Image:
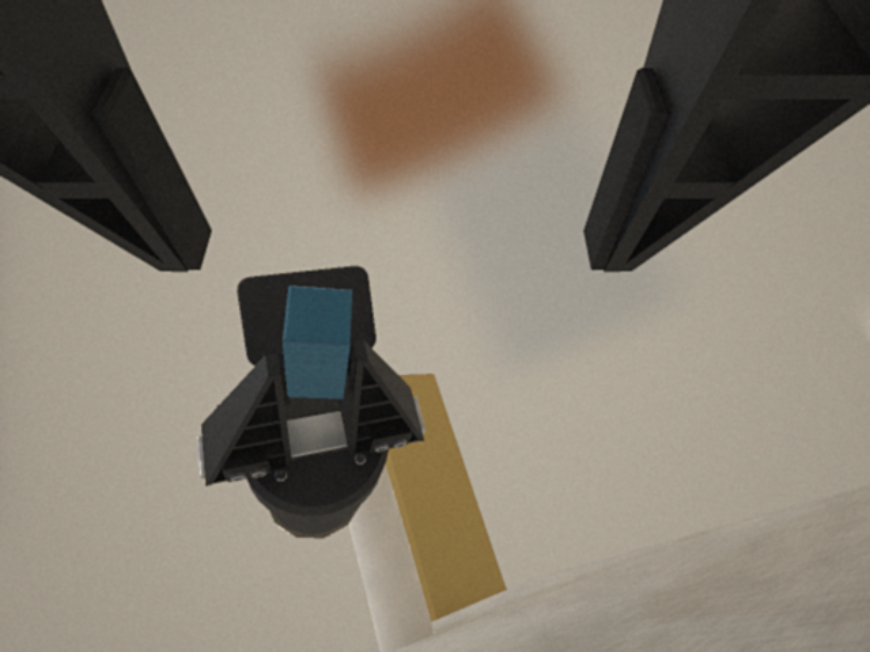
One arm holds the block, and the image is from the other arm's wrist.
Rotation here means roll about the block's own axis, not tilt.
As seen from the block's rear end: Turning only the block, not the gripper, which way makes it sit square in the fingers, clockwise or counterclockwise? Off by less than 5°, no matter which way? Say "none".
Clockwise
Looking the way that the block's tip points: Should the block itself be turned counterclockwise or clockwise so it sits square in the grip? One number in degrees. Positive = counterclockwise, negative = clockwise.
-13
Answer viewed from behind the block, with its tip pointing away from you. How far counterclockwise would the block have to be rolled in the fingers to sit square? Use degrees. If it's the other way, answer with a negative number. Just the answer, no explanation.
-13
